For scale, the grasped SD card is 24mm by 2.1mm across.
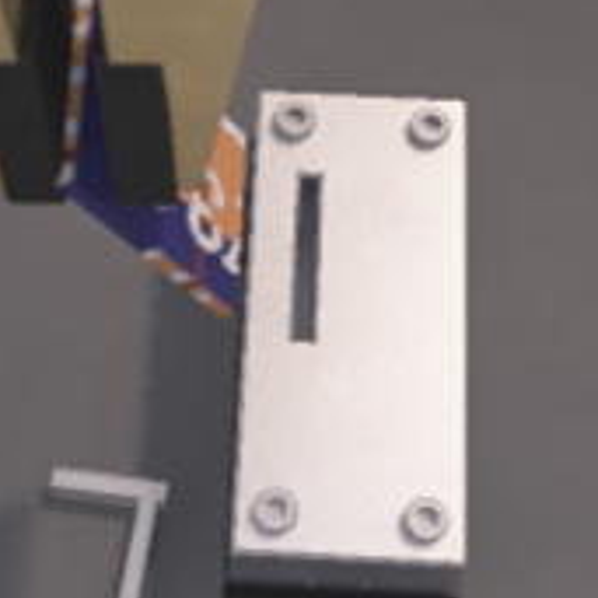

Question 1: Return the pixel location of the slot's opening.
[306, 254]
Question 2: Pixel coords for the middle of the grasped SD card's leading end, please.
[233, 224]
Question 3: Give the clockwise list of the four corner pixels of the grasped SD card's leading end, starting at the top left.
[230, 140], [245, 136], [237, 314], [221, 318]
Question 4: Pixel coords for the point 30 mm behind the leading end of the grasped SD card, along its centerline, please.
[87, 92]
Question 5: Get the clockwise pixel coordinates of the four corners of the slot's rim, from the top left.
[300, 174], [320, 175], [313, 339], [292, 338]
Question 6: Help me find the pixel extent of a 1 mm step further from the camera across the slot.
6.7
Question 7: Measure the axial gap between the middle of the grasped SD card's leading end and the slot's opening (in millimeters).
24.5 mm
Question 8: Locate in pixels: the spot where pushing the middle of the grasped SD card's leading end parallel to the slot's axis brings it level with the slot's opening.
[233, 305]
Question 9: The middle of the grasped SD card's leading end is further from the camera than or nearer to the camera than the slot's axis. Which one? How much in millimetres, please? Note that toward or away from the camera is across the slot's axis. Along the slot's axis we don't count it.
Nearer, 8.2 mm
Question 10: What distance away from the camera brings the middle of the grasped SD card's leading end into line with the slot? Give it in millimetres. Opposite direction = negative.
8.2
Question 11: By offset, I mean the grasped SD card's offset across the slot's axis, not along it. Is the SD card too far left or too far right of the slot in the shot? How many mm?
Left, 9.4 mm
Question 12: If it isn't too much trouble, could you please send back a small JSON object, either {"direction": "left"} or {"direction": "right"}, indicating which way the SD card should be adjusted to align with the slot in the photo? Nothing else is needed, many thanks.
{"direction": "right"}
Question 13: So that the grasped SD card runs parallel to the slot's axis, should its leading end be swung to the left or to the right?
Left
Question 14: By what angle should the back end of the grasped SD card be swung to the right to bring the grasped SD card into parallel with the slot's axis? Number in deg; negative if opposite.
30
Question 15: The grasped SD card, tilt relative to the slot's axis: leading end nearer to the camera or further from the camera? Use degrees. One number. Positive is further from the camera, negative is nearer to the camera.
-2
